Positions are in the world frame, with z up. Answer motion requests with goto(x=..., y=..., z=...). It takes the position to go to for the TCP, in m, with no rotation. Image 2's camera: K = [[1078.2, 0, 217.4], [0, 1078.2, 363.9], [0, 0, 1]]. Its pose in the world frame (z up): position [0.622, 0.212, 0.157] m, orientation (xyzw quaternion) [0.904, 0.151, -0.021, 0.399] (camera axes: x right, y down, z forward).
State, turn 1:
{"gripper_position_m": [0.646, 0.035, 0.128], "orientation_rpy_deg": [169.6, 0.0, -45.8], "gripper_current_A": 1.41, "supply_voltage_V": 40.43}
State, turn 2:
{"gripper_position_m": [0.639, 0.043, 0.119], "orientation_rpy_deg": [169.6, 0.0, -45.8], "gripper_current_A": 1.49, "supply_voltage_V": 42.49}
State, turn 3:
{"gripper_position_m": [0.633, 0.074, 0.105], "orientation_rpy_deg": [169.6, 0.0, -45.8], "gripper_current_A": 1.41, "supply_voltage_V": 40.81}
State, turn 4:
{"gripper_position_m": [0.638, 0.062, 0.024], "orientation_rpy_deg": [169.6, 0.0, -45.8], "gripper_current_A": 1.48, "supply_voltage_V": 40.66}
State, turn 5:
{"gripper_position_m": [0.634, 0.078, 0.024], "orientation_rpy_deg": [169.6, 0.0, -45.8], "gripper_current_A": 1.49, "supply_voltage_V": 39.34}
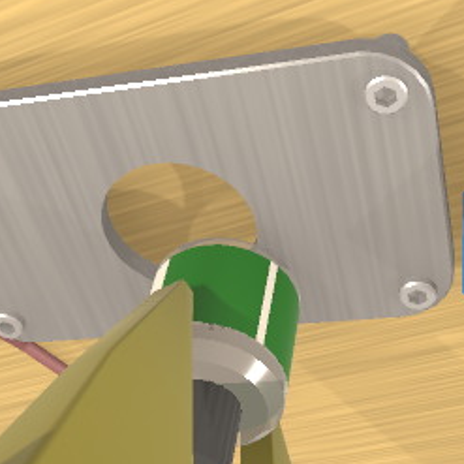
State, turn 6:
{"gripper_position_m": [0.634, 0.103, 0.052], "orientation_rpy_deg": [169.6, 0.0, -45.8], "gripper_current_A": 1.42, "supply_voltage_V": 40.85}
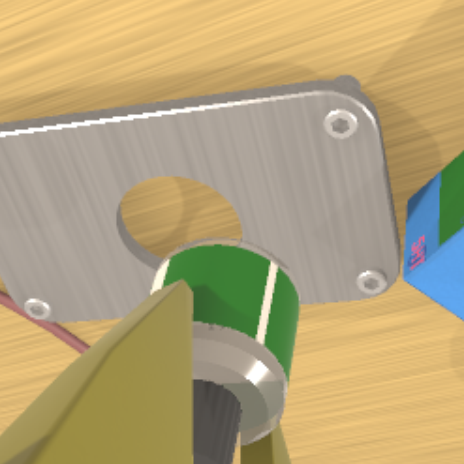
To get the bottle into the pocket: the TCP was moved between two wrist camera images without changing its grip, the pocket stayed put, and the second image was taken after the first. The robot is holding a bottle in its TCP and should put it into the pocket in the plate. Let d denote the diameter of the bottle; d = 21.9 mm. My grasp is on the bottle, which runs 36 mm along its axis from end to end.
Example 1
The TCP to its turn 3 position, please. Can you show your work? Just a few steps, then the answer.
Now at [0.634, 0.103, 0.052]
Move by [-0.001, -0.029, 0.053]
x: 0.634 - 0.001 = 0.633
y: 0.103 - 0.029 = 0.074
z: 0.052 + 0.053 = 0.105
Answer: goto(x=0.633, y=0.074, z=0.105)
